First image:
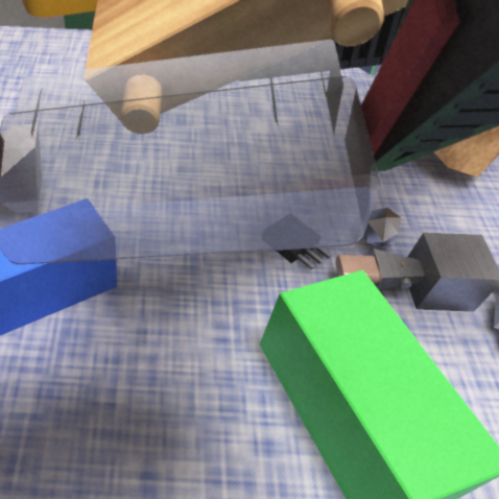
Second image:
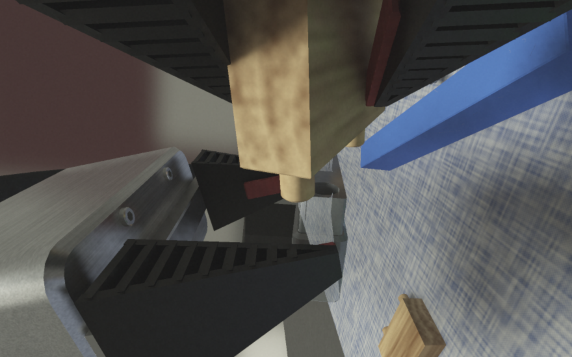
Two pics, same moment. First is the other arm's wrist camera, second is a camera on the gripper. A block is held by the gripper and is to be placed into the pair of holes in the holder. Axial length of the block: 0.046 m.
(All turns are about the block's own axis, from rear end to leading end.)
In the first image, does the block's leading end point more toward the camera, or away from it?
Toward

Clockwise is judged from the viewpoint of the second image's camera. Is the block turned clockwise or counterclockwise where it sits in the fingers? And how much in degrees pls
Clockwise, 23°
